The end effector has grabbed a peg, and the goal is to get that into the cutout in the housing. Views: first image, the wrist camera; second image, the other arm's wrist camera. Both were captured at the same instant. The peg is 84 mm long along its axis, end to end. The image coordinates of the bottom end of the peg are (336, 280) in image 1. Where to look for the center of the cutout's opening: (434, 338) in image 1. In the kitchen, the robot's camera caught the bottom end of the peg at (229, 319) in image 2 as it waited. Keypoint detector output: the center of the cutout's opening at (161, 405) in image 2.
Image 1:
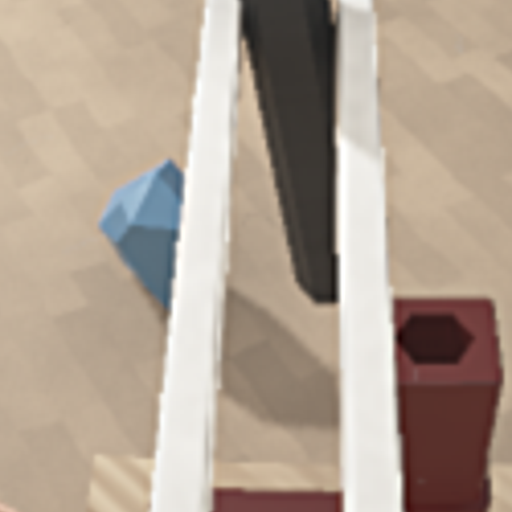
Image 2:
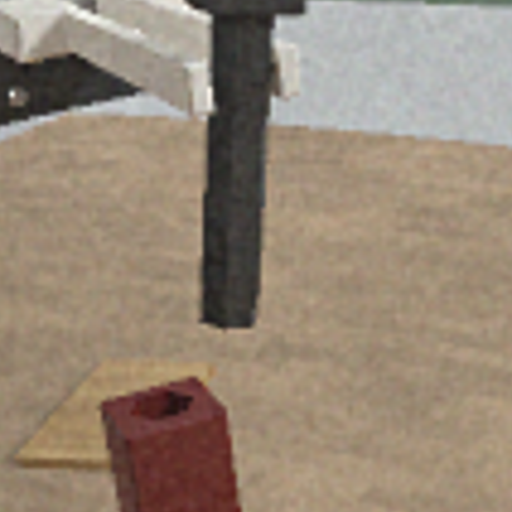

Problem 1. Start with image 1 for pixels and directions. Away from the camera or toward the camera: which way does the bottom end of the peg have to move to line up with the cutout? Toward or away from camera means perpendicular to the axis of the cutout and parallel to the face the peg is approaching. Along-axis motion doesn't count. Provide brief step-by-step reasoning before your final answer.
Image 1: tip at (336, 280), cutout at (434, 338)
Image 2: tip at (229, 319), cutout at (161, 405)
Let g be the gap along the axis, d the offset away from image 1's camera, and s the offset to the right in image 1
s ≈ -15.4 mm
In image 1 it looks 6.7 mm out along the axis: 0.67 g + 0.75 d + 0.04 s = 6.7
In image 2 it looks 13.8 mm out along the axis: 0.9 g - 0.43 d - 0.06 s = 13.8
Solving: g = 13.3 mm, d = -2.1 mm
Answer: away
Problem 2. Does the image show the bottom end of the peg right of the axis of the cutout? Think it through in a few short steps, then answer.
Tip at (336, 280), cutout at (434, 338)
Gap along the axis ≈ 13.3 mm
Pushed straight in, it lands at (332, 339)
Its miss has a component of 101.1 px left
Scale that way ≈ 6.56 px/mm
Offset = 101.1 / 6.56 = 15.4 mm
Answer: no
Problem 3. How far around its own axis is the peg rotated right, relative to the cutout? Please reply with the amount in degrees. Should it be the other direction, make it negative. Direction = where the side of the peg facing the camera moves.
0
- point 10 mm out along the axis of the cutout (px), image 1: (440, 294)
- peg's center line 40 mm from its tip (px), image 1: (295, 65)
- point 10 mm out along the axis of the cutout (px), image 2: (153, 357)
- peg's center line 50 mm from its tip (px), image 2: (241, 55)
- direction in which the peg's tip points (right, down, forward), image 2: [-0.04, 0.84, 0.53]
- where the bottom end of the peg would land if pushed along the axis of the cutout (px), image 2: (237, 383)
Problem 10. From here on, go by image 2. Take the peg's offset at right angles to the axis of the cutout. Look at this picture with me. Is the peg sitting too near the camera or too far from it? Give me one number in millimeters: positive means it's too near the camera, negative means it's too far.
-4.6 mm
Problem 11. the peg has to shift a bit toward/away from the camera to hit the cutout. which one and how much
toward, 4.6 mm
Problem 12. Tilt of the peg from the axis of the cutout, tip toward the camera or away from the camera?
toward
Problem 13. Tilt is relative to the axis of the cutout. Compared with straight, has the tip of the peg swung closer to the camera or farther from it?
closer
